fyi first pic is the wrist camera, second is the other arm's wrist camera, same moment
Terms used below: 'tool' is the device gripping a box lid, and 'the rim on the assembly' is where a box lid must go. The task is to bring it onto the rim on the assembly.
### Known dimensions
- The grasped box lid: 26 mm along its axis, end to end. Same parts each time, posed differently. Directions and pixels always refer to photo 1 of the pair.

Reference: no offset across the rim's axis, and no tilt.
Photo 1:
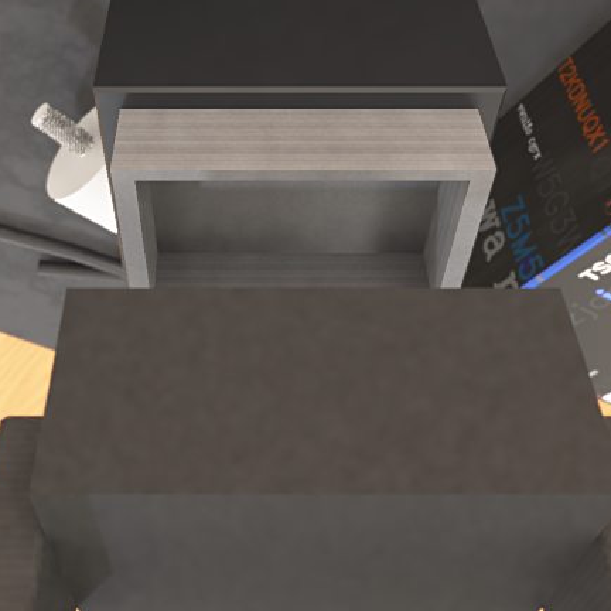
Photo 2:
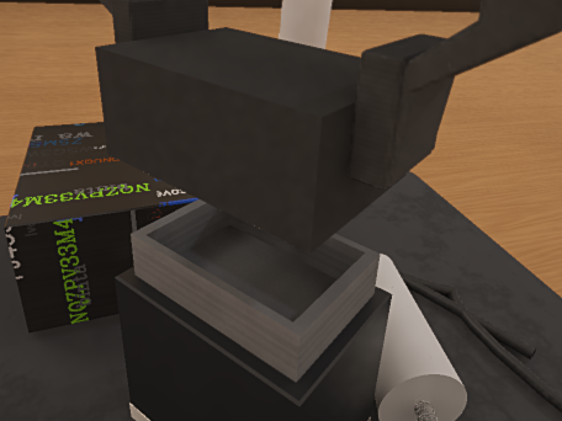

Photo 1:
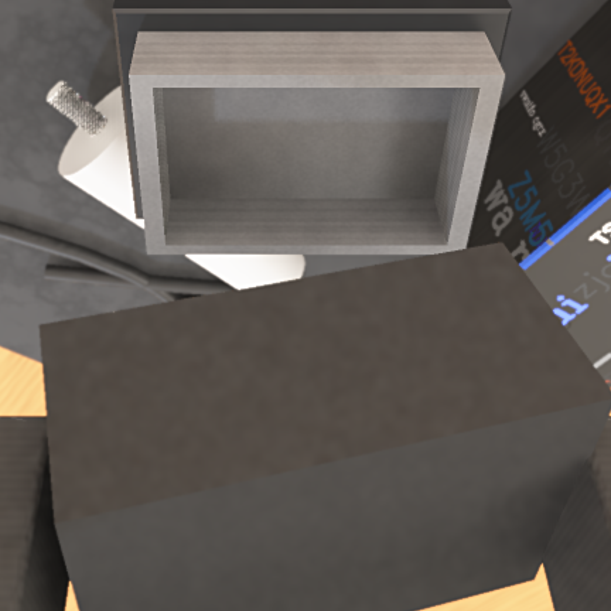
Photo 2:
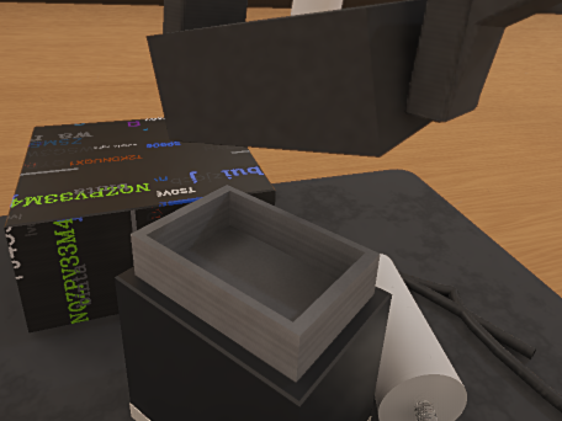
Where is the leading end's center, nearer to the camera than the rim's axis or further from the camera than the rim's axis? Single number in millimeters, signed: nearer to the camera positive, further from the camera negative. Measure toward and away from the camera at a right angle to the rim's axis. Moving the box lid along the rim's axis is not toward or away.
-12.5
